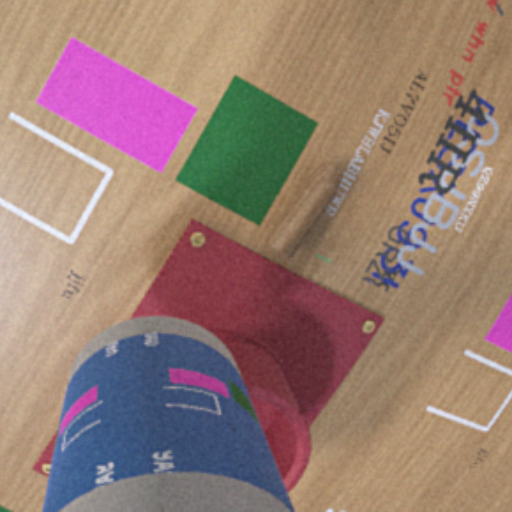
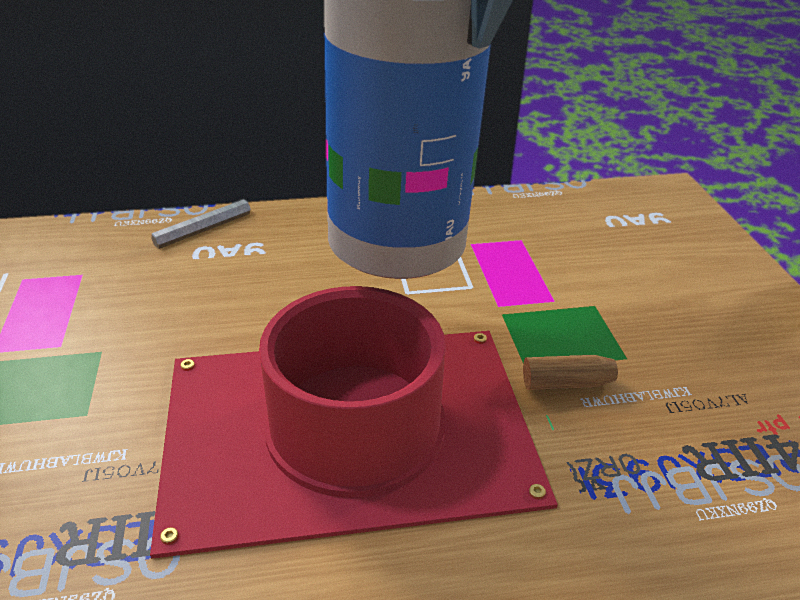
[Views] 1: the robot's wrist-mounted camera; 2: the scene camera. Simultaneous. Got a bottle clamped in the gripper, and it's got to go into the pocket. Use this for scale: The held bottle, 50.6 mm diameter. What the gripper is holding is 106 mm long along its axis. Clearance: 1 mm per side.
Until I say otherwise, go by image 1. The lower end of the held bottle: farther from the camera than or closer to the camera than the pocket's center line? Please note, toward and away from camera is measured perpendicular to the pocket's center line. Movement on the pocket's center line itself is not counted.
Closer

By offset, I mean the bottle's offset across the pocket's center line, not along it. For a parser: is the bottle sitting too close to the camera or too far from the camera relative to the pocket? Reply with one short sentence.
It is too close to the camera.

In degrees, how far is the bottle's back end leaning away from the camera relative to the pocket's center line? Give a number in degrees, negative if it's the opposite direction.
-1

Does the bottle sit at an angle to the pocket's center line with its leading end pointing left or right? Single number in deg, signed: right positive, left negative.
-1

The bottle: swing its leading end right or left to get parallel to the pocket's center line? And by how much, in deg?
1° right

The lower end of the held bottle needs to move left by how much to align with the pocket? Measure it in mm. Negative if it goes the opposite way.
-18.0

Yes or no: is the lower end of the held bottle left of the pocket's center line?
Yes
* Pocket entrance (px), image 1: (222, 460)
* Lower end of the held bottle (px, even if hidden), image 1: (154, 390)
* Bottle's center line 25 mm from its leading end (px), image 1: (158, 435)
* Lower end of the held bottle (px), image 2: (396, 241)
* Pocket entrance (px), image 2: (352, 340)
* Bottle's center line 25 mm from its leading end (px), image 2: (400, 181)
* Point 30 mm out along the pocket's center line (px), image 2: (350, 267)
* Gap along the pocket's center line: 12.6 mm
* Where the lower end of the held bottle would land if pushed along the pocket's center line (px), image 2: (396, 269)
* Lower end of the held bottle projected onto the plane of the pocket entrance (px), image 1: (153, 370)
